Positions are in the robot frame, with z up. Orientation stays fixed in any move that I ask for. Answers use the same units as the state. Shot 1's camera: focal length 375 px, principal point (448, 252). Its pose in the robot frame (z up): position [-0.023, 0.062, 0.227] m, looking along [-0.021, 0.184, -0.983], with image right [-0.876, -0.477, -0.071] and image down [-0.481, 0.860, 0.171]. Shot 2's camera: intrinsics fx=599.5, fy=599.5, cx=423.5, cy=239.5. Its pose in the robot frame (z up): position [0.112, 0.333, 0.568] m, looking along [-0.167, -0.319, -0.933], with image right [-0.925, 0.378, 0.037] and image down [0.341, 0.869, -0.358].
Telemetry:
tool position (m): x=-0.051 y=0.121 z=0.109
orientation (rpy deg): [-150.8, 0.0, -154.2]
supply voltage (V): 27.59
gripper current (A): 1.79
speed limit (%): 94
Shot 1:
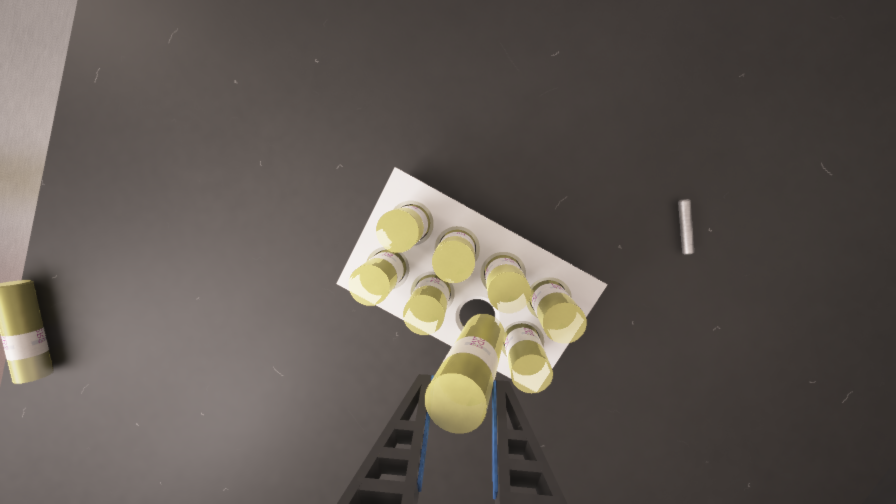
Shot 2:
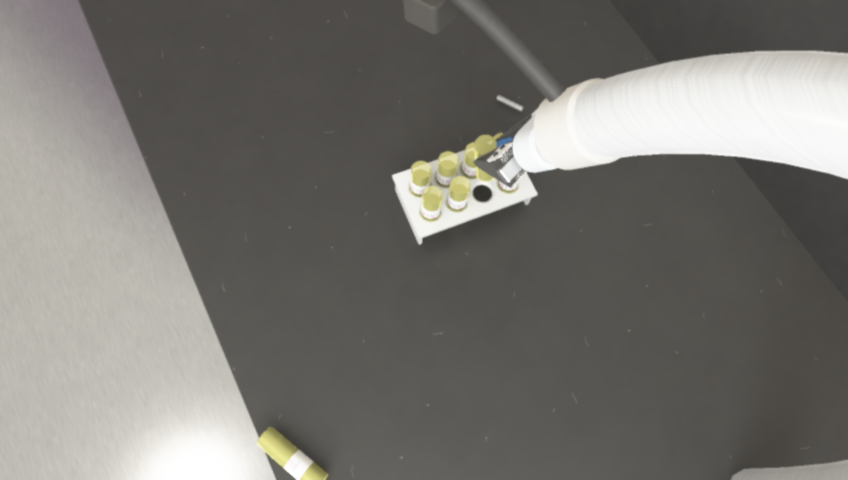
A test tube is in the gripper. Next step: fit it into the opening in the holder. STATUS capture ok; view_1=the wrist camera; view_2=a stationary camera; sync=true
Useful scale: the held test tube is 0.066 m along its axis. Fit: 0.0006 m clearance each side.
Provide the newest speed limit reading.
94%
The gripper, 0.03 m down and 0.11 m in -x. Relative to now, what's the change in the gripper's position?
x=-0.110 y=0.000 z=-0.030
